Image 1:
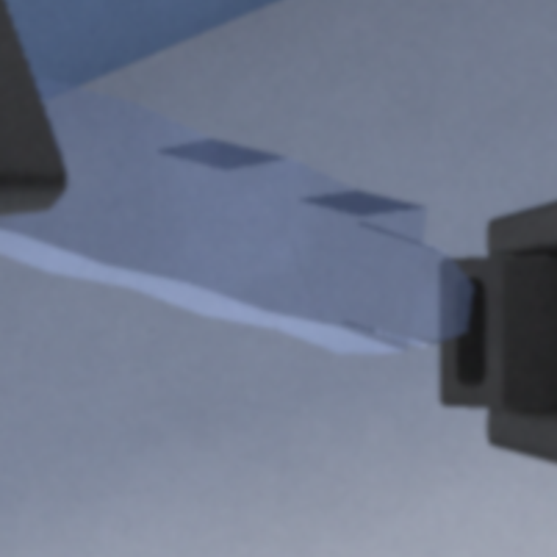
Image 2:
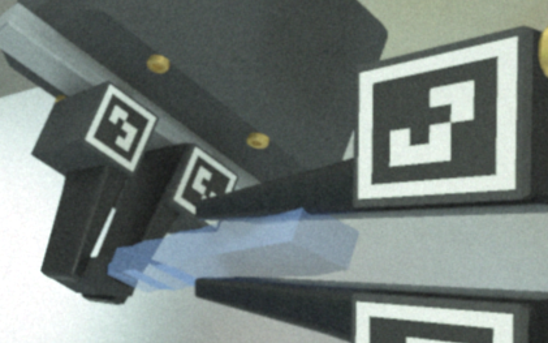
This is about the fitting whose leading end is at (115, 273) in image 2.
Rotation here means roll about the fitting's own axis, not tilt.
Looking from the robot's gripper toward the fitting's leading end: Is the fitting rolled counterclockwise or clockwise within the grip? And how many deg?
24.7° clockwise
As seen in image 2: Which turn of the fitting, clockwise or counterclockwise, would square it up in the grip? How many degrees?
24.7° counterclockwise
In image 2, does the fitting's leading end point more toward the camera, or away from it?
away
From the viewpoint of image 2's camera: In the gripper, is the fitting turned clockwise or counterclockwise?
clockwise
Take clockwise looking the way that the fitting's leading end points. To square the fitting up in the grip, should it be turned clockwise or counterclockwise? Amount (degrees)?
24.7° counterclockwise
